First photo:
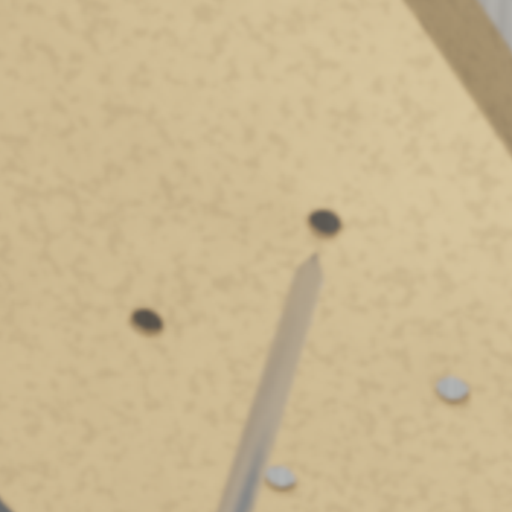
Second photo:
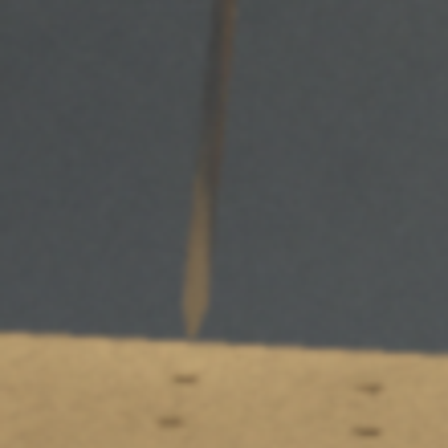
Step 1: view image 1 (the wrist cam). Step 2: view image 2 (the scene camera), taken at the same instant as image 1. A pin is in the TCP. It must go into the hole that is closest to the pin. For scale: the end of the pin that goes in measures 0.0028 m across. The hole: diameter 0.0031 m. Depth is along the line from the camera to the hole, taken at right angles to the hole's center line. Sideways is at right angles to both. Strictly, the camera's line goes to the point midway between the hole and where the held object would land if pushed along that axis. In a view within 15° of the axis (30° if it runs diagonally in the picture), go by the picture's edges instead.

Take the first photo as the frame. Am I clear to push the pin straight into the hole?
Yes. It's lined up and straight, so slide it straight in.
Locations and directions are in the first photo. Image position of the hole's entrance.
(323, 226)
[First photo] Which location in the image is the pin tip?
(316, 254)
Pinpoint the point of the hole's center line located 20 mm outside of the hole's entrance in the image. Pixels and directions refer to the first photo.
(288, 339)
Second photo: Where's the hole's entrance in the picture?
(184, 378)
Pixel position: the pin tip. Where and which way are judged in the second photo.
(191, 340)
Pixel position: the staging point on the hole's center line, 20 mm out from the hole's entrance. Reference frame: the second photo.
(201, 204)
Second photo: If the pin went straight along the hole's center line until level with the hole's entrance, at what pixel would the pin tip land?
(187, 379)
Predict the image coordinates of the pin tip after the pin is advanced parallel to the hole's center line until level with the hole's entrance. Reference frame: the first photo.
(323, 230)
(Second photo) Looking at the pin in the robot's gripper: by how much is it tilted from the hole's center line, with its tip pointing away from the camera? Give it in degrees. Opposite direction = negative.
0
